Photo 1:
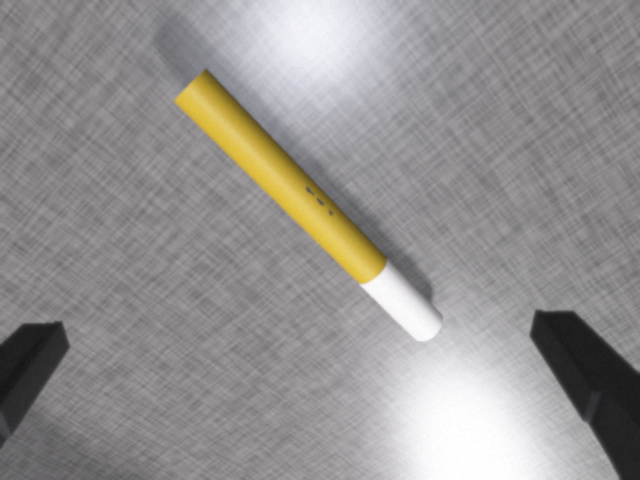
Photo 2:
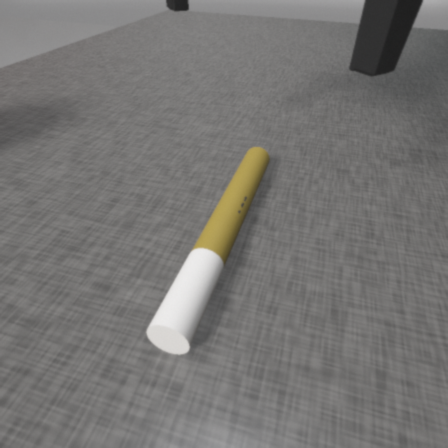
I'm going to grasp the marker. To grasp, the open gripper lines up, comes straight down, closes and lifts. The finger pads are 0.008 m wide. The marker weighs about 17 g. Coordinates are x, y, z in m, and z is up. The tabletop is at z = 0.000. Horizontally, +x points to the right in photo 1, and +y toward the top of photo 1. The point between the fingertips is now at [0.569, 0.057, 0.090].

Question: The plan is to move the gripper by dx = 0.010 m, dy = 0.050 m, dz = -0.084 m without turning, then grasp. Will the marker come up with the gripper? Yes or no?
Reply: No
